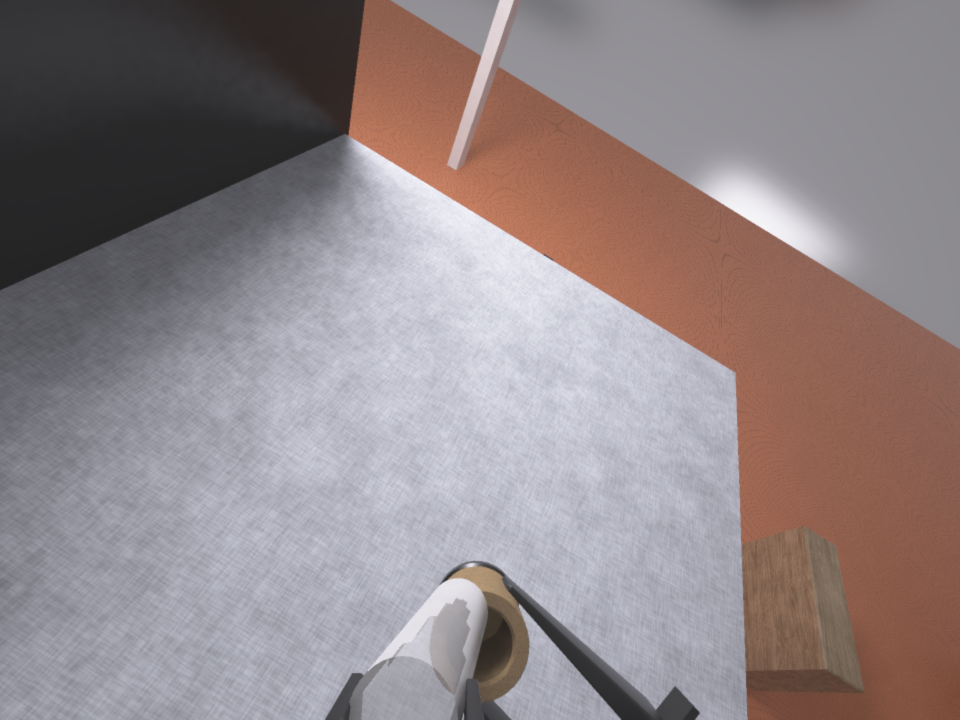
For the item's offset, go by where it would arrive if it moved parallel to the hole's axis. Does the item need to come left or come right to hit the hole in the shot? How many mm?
Right, 9.5 mm
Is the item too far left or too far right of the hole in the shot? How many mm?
Left, 9.5 mm
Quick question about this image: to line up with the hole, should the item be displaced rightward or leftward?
It should be displaced rightward.
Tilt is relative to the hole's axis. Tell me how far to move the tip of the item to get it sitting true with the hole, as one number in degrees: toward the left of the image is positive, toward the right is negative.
7°
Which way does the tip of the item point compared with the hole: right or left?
Right
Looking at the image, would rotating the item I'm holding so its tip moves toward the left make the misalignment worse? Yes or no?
No
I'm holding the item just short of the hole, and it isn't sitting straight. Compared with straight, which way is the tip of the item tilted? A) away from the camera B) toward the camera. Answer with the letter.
A
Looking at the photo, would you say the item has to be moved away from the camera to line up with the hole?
Yes
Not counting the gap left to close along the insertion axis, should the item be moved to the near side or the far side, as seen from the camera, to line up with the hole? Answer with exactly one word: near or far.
far
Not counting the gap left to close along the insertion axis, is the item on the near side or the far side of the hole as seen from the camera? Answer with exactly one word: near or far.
near
